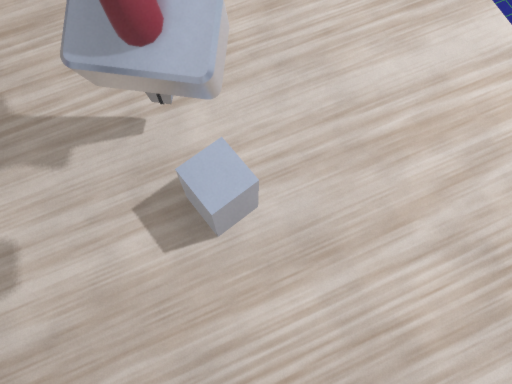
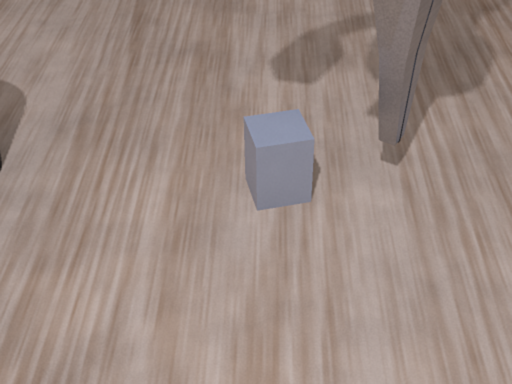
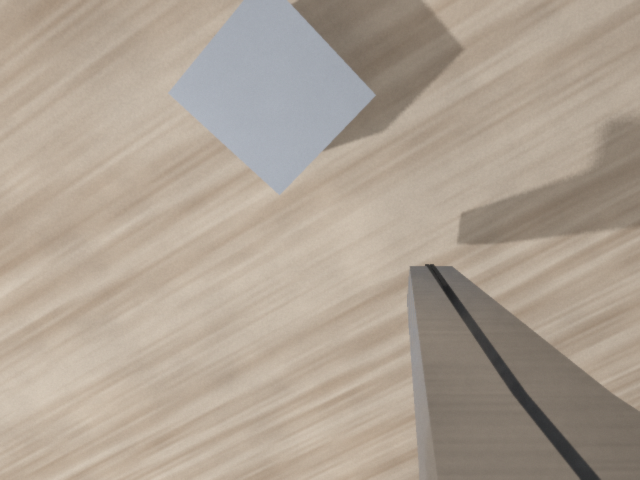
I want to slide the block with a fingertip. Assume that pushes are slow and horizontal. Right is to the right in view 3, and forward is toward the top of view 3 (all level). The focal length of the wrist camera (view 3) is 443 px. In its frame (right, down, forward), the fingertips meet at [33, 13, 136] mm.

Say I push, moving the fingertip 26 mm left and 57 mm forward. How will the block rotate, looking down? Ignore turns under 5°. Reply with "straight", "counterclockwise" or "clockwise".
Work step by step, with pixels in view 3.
The push goes from [427, 280] to [348, 83].
In view 3, it goes mostly up.
The center of mass is at [279, 91].
The push's line passes right of the center of mass.
Pushing up, right of the center of mass, turns it counterclockwise.
Answer: counterclockwise

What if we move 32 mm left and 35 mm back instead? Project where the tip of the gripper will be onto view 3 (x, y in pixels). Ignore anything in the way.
[322, 377]

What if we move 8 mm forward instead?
[429, 256]

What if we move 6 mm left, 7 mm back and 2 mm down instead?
[404, 296]

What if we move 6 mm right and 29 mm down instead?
[423, 247]

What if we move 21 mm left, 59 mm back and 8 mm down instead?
[351, 416]

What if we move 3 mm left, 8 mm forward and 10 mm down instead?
[412, 246]
